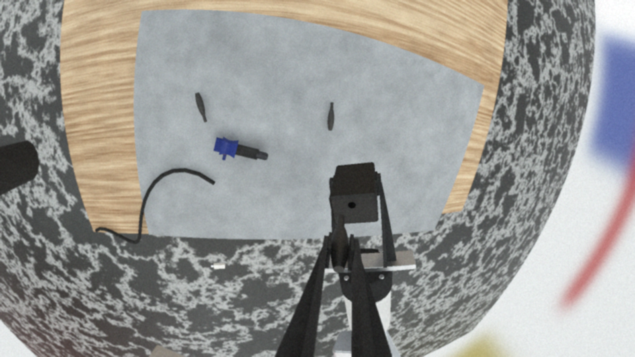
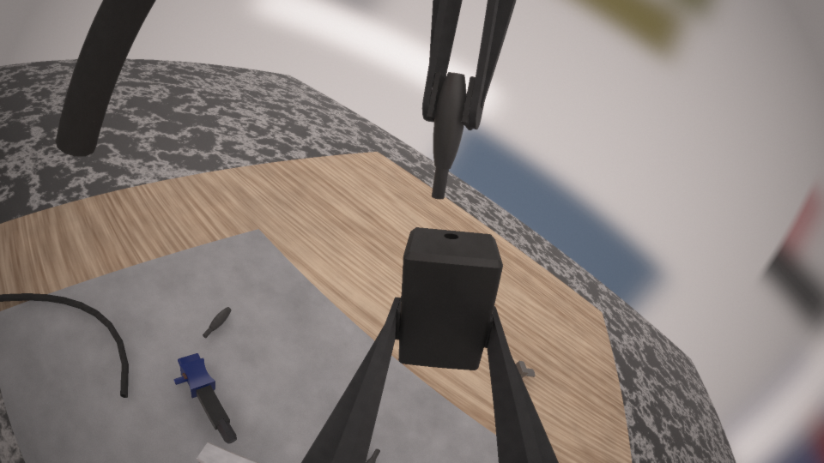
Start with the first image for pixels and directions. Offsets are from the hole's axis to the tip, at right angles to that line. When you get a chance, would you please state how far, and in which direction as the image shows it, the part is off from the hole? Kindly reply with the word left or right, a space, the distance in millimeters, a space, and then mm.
left 6.5 mm
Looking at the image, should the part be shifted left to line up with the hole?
No
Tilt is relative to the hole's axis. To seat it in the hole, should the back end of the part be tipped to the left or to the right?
left
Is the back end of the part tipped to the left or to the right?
right
